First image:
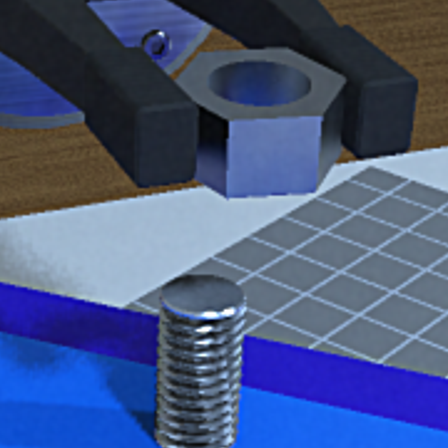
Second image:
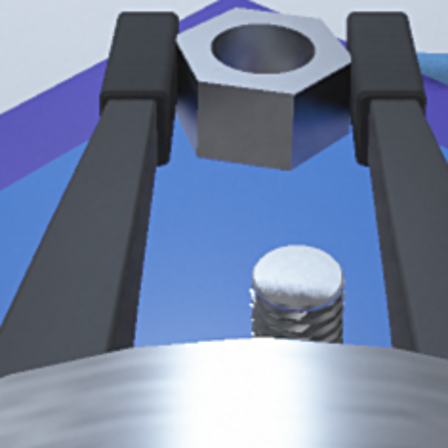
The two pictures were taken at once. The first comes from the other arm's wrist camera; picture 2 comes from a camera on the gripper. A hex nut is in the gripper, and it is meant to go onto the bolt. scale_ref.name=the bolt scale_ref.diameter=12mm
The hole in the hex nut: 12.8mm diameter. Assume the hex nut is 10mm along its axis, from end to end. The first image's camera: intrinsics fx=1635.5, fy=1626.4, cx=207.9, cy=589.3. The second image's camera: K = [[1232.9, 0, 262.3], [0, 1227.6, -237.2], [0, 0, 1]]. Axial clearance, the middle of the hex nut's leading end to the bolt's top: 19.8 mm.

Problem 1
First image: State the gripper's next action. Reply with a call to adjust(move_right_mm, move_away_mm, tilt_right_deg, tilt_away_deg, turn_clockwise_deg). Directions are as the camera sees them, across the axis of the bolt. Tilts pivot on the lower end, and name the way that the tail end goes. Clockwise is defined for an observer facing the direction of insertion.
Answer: adjust(-5.7, 1.1, 1, 3, 0)
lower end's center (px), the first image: (255, 160)
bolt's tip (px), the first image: (202, 293)
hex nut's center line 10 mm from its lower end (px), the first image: (259, 84)
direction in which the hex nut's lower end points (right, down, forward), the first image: [-0.03, 0.75, 0.67]
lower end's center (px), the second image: (260, 122)
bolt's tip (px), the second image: (298, 274)
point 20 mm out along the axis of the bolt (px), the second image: (299, 137)
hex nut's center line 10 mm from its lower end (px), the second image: (262, 49)
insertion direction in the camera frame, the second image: [0.00, 0.95, 0.30]
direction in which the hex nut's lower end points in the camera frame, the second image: [-0.04, 0.97, 0.26]
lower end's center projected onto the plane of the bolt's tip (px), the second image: (260, 256)
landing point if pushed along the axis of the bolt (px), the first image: (245, 300)
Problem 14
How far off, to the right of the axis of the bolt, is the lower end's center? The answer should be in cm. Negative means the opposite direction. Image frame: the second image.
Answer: -0.5
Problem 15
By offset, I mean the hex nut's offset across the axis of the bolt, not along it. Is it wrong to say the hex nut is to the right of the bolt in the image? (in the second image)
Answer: Yes
